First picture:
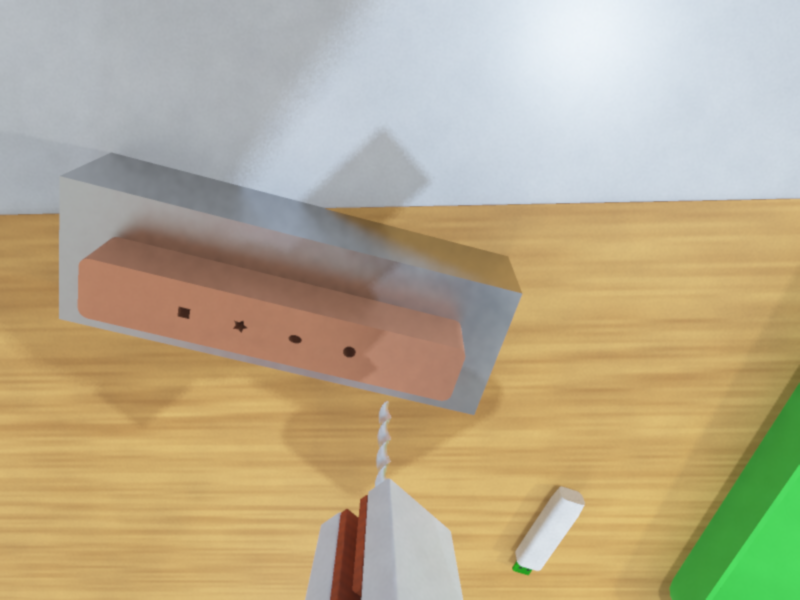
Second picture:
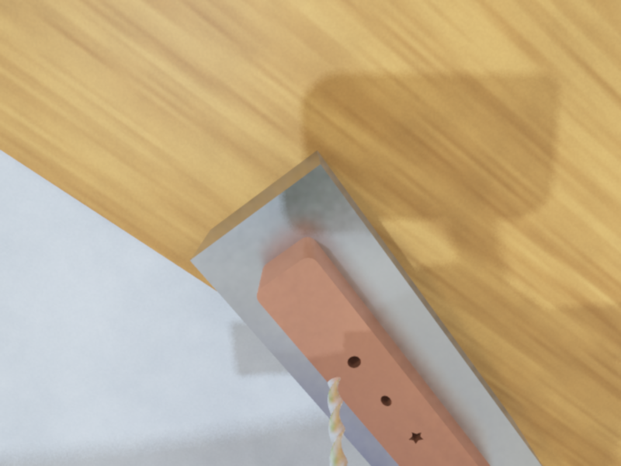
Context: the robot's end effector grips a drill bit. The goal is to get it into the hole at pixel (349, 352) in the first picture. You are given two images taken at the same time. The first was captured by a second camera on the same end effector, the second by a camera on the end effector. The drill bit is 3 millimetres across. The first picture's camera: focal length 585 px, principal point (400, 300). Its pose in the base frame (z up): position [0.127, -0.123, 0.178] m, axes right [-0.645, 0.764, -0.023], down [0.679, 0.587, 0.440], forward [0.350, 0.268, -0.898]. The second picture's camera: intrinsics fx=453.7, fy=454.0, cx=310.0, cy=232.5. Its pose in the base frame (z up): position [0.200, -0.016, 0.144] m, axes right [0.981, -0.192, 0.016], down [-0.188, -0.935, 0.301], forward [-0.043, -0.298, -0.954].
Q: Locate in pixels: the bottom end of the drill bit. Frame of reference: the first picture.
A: (385, 405)

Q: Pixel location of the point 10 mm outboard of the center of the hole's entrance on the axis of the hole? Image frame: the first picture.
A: (345, 372)

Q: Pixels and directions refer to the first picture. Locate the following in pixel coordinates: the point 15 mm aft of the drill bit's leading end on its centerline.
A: (383, 446)

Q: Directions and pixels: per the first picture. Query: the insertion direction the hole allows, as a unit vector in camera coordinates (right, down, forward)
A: [0.02, -0.44, 0.90]

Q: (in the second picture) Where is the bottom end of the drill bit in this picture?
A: (334, 380)

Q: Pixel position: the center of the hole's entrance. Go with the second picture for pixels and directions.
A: (354, 362)

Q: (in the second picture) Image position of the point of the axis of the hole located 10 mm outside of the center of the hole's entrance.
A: (358, 386)

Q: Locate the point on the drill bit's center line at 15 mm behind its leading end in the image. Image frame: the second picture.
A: (337, 433)

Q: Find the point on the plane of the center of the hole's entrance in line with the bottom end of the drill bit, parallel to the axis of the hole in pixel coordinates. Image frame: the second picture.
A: (328, 332)

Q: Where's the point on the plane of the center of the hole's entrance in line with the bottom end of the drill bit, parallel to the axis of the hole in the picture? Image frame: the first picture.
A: (388, 361)

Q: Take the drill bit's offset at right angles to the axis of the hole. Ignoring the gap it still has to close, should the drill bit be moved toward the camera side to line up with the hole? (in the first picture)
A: Yes

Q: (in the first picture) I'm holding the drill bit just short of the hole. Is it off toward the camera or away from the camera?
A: It's off away from the camera.

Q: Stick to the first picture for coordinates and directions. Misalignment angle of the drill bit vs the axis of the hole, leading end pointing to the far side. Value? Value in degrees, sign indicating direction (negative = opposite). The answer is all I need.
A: 1

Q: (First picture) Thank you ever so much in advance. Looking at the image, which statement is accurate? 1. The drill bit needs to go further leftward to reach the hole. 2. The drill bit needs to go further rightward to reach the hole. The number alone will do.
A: 1

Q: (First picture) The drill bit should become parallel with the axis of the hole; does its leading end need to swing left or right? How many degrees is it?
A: 1° right
